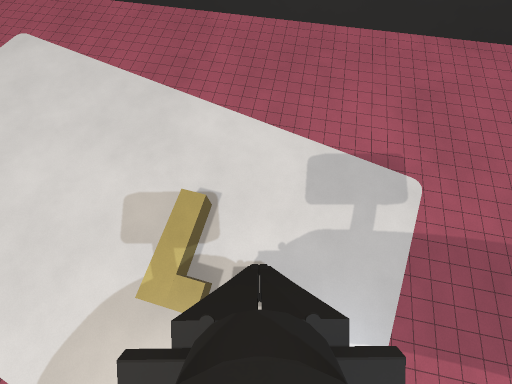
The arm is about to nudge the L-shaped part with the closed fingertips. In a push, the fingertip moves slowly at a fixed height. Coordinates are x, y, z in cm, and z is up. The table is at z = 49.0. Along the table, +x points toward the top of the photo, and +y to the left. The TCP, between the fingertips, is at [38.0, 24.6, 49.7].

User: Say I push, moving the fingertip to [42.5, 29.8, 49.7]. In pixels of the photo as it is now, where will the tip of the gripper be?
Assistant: [190, 213]

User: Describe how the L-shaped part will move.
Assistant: It slides, and turns counterclockwise by about 20° (seen from above).
